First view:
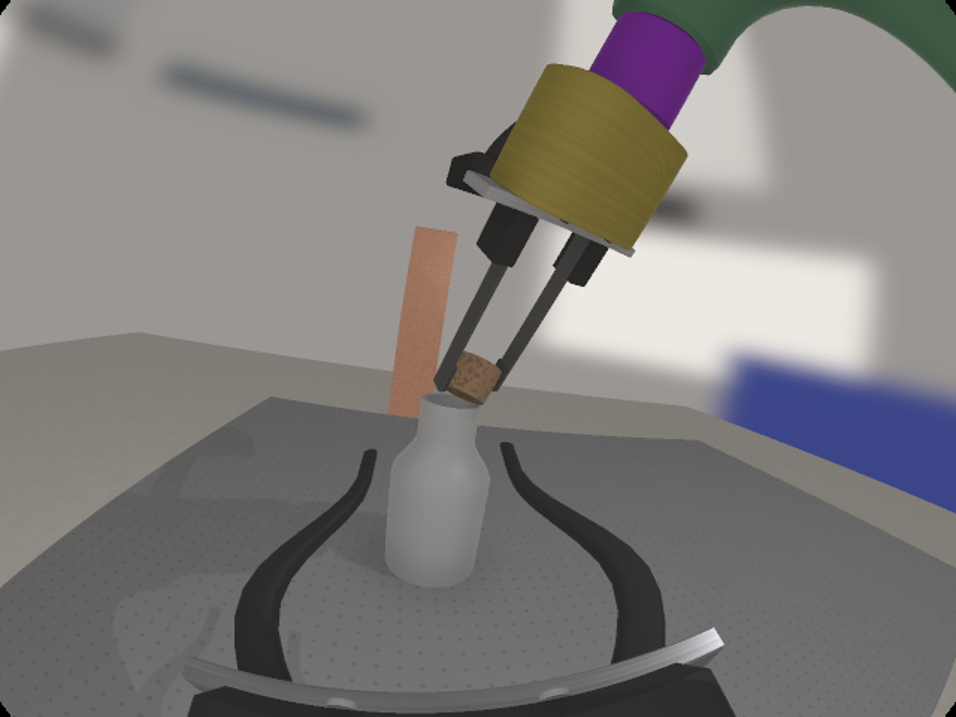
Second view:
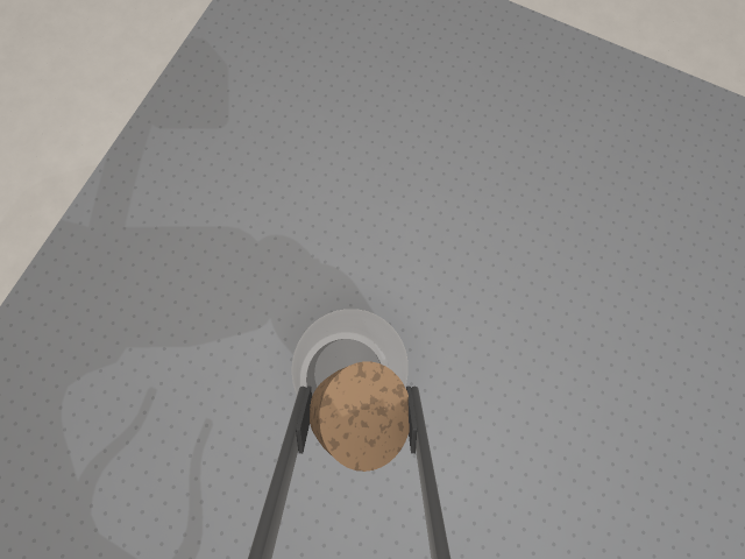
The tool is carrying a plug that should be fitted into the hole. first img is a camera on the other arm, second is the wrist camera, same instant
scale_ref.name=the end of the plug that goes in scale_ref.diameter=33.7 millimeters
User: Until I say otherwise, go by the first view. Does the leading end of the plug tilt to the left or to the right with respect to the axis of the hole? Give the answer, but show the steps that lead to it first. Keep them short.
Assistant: Leading end at (462, 395)
20 mm back along its center line: (474, 368)
If it were straight, that would be at (466, 365)
The difference has a component of 8.4 px to the right
At about 1.53 px/mm, that's 8.4 / 1.53 = 5.5 mm
Its tail end leans asin(5.5 / 20) = 16° that way, so its leading end points to the left
=> left

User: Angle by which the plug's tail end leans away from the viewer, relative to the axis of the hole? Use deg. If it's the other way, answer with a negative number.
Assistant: 21

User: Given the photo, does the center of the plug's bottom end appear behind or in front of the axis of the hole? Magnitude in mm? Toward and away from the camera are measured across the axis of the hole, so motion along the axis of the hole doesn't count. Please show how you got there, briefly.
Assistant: Leading end at (462, 395), hole at (451, 400)
Gap along the axis ≈ 6.8 mm
Pushed straight in, it lands at (460, 405)
Its miss has a component of 3.4 px toward the viewer
Scale that way ≈ 0.34 px/mm
Offset = 3.4 / 0.34 = 10.0 mm
=> 10.0 mm in front
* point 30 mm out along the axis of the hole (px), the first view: (457, 357)
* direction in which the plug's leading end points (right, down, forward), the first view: [-0.40, 0.88, -0.26]
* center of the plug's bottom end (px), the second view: (343, 409)
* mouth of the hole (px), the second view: (345, 378)
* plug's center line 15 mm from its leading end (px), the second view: (358, 412)
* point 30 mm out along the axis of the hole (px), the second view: (340, 388)
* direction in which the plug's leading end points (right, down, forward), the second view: [-0.44, 0.29, 0.85]
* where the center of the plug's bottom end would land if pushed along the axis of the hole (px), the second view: (344, 406)
